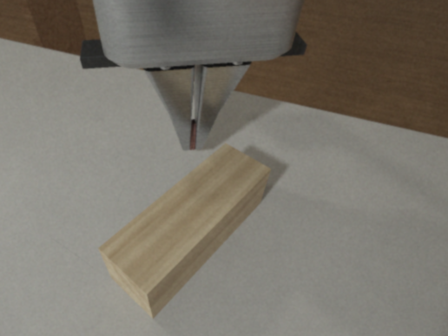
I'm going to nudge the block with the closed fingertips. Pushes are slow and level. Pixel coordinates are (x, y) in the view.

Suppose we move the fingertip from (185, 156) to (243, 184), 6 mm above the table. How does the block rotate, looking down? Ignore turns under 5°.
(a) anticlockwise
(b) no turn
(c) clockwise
c
